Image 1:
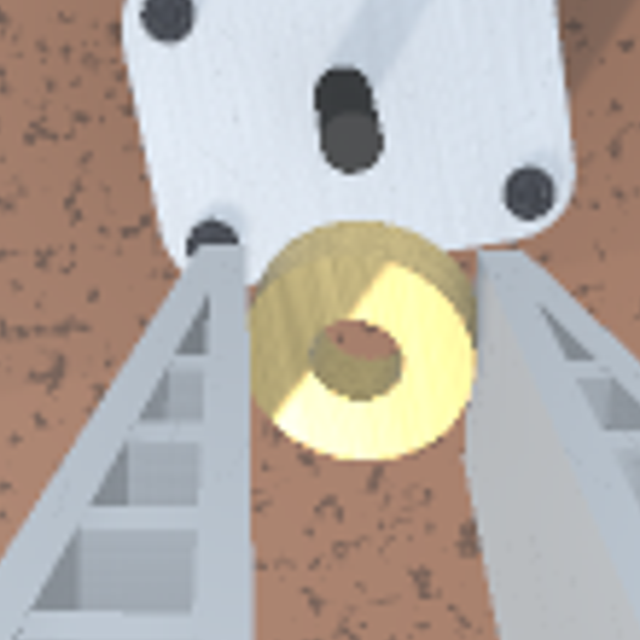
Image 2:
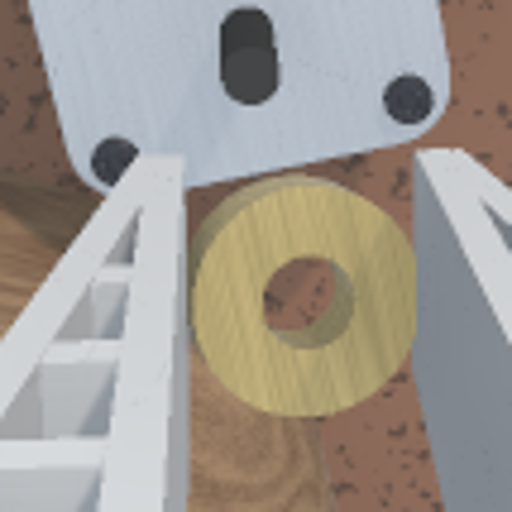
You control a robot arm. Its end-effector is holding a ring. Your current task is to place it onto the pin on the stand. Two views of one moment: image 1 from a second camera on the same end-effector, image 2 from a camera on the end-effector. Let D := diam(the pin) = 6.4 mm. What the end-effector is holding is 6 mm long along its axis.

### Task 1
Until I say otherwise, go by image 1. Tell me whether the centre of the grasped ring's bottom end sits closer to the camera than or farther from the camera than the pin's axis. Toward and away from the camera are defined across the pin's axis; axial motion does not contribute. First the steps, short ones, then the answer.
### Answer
Image 1: leading end at [367, 319], pin at [351, 143]
Image 2: leading end at [290, 286], pin at [250, 76]
Let g be the gap along the axis, d the offset away from image 1's camera, and s the offset to the right in image 1
s ≈ -1.3 mm
In image 1 it looks 13.2 mm out along the axis: 0.27 g + 0.96 d + 0.01 s = 13.2
In image 2 it looks 16.1 mm out along the axis: 0.26 g - 0.96 d + 0.12 s = 16.1
Solving: g = 55.6 mm, d = -1.9 mm
Answer: closer

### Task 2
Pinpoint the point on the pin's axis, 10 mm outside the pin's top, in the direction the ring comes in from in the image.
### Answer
[357, 171]

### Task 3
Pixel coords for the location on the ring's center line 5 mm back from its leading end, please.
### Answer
[358, 354]

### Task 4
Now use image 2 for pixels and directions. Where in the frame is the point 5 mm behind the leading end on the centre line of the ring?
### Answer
[306, 300]

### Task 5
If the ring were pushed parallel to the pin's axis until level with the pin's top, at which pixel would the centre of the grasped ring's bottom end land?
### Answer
[266, 91]

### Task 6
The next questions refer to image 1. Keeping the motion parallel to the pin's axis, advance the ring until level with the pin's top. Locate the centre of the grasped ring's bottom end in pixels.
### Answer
[336, 127]
